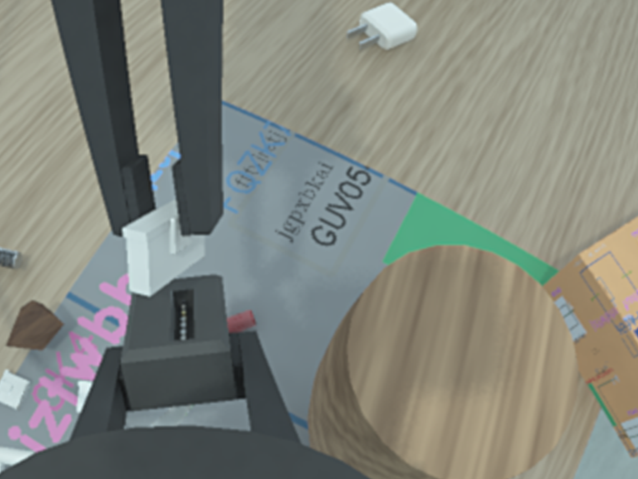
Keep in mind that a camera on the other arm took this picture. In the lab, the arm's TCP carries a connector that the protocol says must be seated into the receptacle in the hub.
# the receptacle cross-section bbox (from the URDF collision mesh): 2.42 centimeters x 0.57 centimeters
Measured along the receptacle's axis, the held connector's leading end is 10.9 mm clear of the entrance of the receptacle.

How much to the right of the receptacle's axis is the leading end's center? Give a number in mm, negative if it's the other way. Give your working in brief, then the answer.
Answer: Leading end at (169, 273), receptacle at (182, 313)
Gap along the axis ≈ 10.9 mm
Pushed straight in, it lands at (175, 313)
Its miss has a component of 7.3 px to the left
Scale that way ≈ 4.1 px/mm
Offset = 7.3 / 4.1 = 1.8 mm
Answer: -1.8
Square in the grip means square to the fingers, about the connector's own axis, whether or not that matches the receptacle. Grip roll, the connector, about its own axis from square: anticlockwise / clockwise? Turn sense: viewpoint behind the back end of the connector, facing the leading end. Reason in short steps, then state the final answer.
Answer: Across its leading end, its midline runs from (159, 270) to (179, 275)
Square in the fingers, that would run from (158, 272) to (180, 274)
So it's rolled about 15° clockwise
Answer: clockwise
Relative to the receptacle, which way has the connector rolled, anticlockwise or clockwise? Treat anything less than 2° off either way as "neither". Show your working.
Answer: Across its leading end, its midline runs from (159, 270) to (179, 275)
Matched to the receptacle, that would run from (157, 273) to (180, 273)
So it's rolled about 31° clockwise
Answer: clockwise
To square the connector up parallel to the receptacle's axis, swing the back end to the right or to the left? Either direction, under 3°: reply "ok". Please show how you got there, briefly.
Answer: Leading end at (169, 273)
10 mm back along its center line: (168, 233)
If it were straight, that would be at (163, 234)
The difference has a component of 4.5 px to the right
At about 4.39 px/mm, that's 4.5 / 4.39 = 1.0 mm
Its back end leans asin(1.0 / 10) = 6° that way, so its leading end points to the left
Answer: left
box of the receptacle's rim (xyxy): [169, 288, 194, 341]
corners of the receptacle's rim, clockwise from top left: (171, 291), (193, 288), (194, 338), (169, 341)
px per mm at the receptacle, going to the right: 4.1
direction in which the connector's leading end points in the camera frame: [-0.07, 0.83, 0.55]
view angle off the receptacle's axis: 60°
